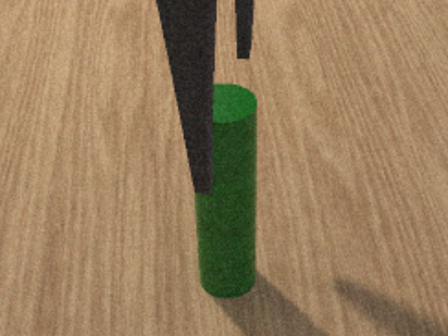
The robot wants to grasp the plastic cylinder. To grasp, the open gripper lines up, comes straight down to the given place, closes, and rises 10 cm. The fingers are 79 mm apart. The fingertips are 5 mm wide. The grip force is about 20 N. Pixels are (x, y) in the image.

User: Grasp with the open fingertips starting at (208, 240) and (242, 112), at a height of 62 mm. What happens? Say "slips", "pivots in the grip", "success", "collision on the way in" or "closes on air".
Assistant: success
